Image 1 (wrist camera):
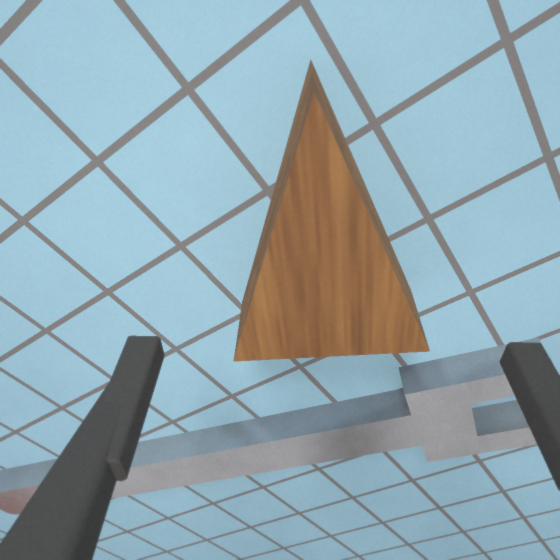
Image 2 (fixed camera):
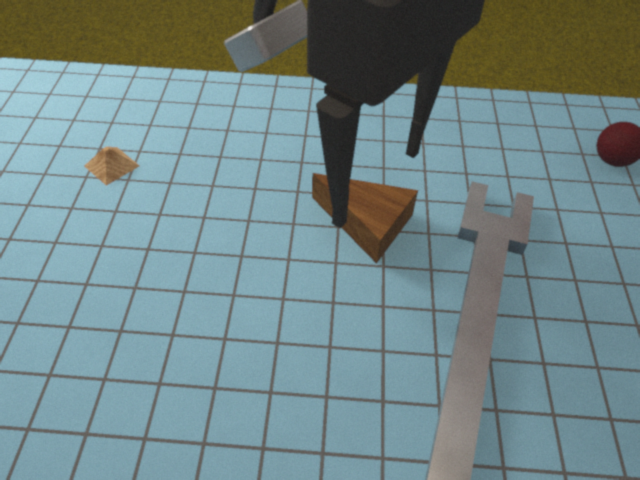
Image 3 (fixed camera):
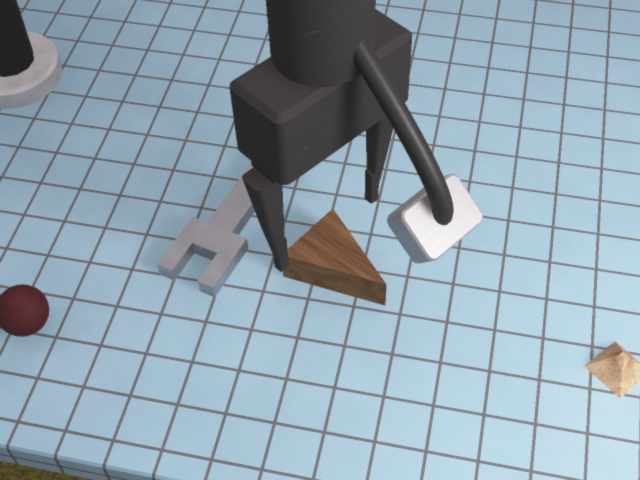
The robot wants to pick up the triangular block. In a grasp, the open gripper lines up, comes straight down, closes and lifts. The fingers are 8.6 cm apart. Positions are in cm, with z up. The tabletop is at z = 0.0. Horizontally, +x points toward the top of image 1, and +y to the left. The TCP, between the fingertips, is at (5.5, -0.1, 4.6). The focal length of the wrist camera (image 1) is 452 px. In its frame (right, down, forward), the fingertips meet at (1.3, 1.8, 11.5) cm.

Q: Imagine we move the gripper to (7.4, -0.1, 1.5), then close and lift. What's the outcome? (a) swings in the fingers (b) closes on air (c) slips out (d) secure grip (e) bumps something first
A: d

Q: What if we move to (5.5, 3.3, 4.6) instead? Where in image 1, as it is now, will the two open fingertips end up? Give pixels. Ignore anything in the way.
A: (31, 343) and (365, 349)

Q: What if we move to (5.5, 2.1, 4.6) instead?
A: (78, 344) and (413, 350)

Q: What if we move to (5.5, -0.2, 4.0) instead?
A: (172, 328) and (497, 333)

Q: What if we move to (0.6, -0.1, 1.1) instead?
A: (204, 369) and (429, 373)

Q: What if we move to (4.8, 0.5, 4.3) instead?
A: (148, 357) and (466, 362)

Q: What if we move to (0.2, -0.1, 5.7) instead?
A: (182, 491) and (461, 498)
